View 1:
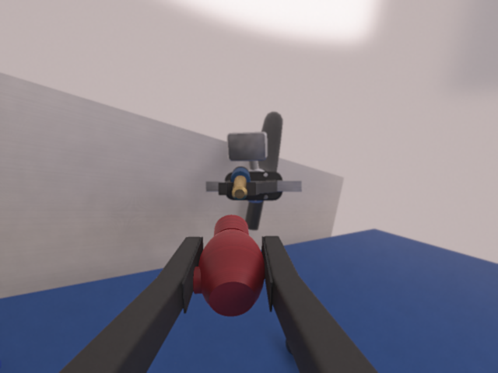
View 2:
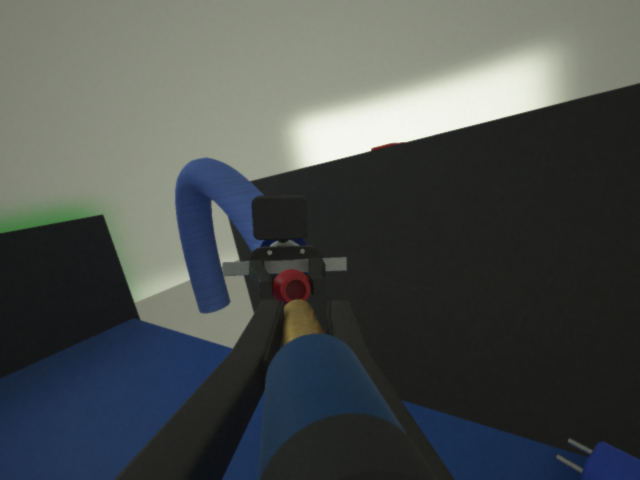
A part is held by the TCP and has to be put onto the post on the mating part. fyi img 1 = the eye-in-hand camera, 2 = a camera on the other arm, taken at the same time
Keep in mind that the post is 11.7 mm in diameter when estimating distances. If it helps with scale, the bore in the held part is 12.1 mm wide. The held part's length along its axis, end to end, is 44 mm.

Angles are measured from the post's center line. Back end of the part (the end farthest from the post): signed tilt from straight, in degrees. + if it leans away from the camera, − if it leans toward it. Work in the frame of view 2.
7°

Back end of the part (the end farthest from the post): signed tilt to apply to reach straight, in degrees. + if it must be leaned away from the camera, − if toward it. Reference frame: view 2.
-7°

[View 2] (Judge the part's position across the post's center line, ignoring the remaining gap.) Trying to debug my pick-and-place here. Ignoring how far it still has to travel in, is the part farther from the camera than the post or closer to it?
Farther

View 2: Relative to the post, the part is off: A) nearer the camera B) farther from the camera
B

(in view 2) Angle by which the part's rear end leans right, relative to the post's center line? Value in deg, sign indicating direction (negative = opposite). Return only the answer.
-5
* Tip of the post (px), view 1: (239, 193)
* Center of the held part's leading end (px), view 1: (231, 229)
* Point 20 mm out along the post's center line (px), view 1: (239, 201)
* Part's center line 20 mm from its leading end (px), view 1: (231, 253)
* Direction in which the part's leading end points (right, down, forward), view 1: [-0.08, -0.35, 0.93]
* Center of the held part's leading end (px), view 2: (296, 290)
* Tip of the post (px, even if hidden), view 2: (297, 313)
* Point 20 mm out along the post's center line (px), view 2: (294, 301)
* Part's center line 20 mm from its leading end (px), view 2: (292, 288)
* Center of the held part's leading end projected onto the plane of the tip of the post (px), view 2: (306, 320)
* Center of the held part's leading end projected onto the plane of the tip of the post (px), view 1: (235, 197)

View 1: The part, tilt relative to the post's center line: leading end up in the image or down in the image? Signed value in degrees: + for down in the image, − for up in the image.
-8

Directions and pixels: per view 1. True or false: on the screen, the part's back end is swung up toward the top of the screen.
False
